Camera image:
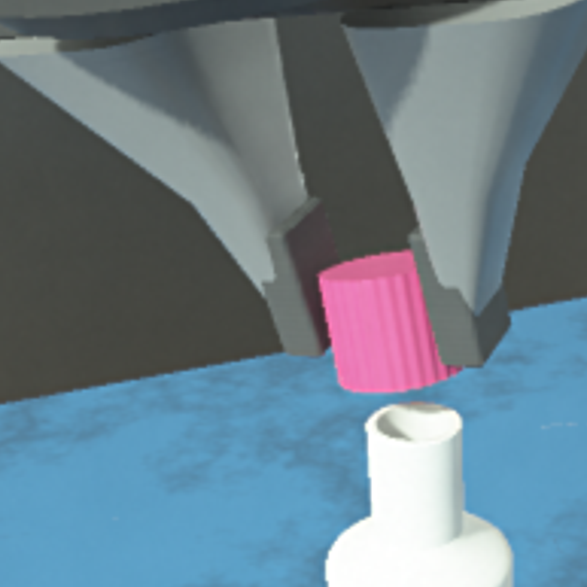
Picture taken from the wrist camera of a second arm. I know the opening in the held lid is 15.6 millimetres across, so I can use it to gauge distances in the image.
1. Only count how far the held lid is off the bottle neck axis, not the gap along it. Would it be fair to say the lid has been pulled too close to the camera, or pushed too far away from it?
pushed

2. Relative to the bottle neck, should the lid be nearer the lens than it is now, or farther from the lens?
Nearer

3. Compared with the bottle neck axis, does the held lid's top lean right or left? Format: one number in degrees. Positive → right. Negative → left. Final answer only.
-7

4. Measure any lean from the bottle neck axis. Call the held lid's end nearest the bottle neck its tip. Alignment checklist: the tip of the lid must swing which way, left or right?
left

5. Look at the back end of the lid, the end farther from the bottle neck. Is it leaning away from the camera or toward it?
Away

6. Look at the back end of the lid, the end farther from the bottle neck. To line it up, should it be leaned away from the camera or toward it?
Toward it
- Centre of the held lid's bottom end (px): (403, 371)
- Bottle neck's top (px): (414, 422)
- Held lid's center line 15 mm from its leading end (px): (386, 275)
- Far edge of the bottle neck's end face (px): (413, 401)
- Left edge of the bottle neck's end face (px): (366, 424)
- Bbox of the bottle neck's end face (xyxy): [367, 401, 461, 444]
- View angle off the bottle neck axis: 63°
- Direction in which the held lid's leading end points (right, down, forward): [0.14, 0.93, 0.35]
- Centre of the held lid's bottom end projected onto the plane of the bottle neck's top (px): (406, 417)
